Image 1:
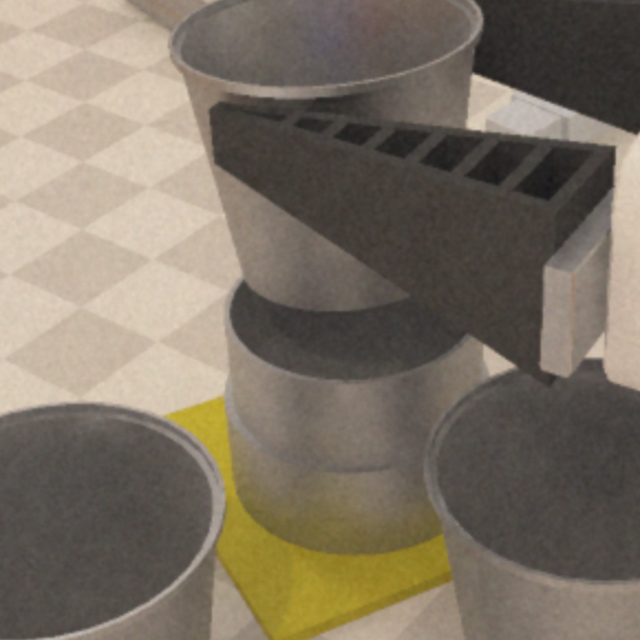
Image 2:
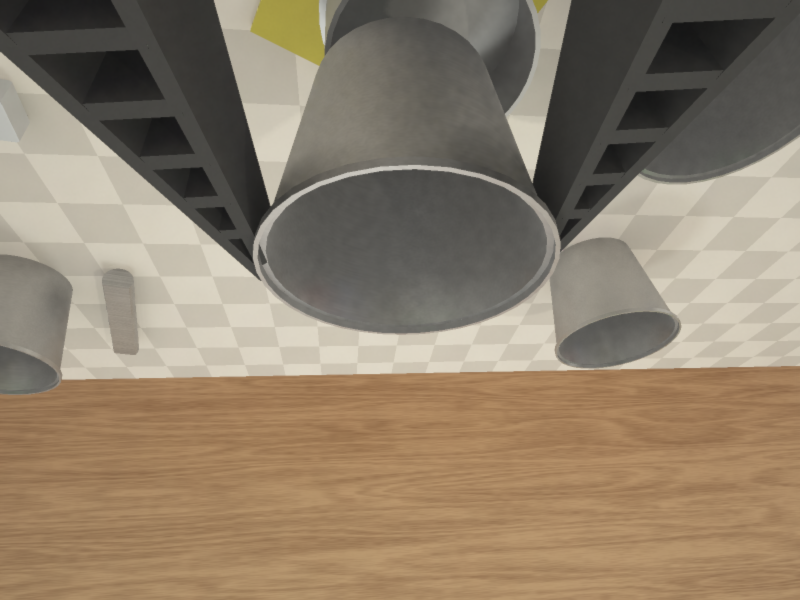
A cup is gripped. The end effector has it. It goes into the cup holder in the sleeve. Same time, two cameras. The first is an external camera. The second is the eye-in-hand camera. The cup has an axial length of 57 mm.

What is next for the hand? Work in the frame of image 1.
Swing the cup's tail end 2 degrees right and 5 degrees to the near side, pivoting on its leading end. Shift the cup 11.3 mm to the near side. Then slide it straight in.
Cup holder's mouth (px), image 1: [353, 303]
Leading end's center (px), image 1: [347, 256]
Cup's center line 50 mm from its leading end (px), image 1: [328, 57]
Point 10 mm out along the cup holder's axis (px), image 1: [351, 268]
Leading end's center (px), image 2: [401, 103]
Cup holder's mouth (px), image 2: [432, 67]
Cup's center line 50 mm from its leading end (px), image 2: [405, 246]
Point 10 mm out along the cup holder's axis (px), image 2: [436, 88]
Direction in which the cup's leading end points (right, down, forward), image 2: [-0.02, -0.88, 0.48]
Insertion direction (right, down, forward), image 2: [-0.07, -0.83, 0.55]
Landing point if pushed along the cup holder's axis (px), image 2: [400, 91]
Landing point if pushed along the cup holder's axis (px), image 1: [348, 276]
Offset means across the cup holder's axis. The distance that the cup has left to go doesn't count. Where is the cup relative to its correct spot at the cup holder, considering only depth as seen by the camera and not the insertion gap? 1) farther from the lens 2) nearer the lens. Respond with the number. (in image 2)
1
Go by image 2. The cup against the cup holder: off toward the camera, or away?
away
